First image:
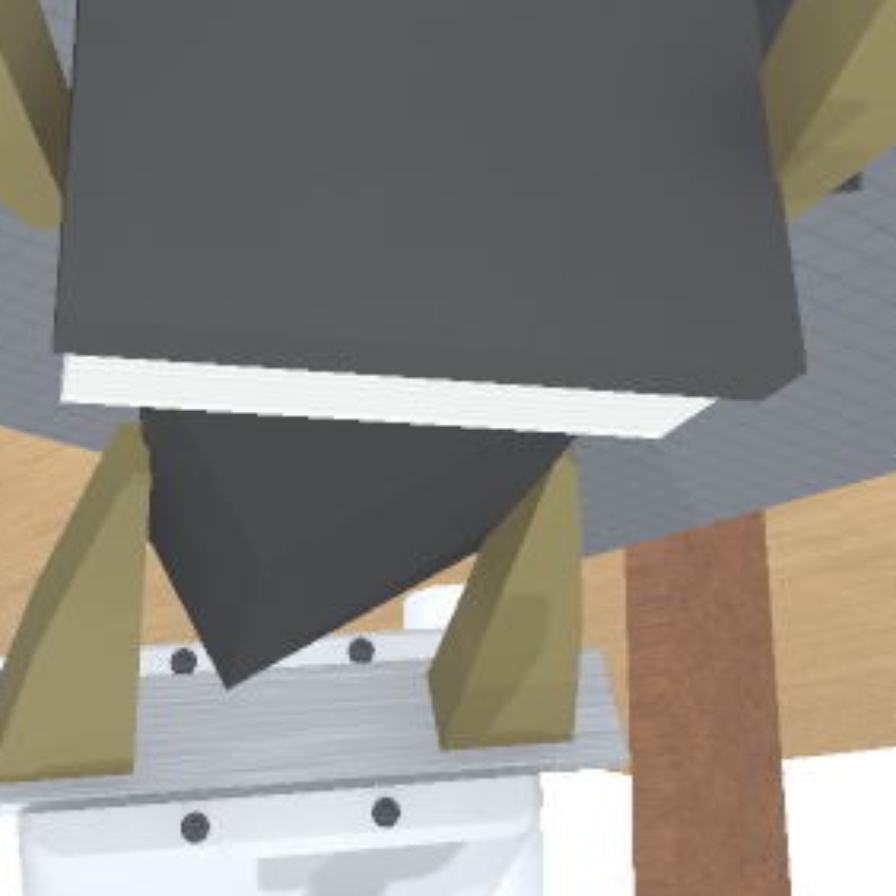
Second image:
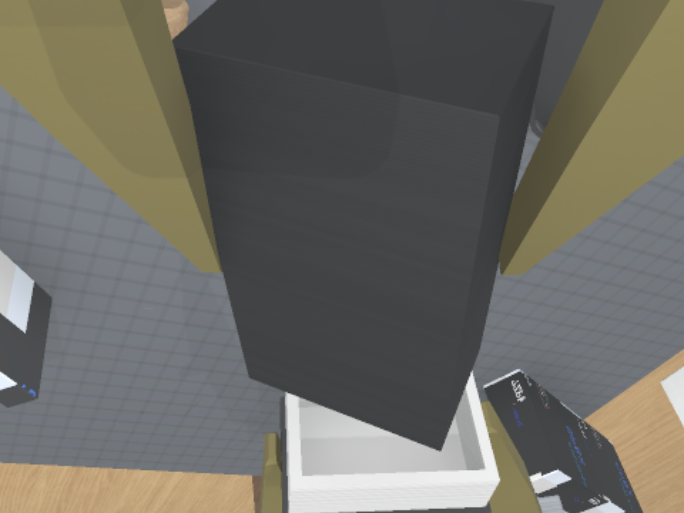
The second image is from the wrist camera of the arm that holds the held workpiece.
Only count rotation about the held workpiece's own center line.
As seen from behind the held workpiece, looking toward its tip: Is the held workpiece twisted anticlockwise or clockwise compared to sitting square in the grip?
clockwise
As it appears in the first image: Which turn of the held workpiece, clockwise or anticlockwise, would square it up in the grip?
clockwise
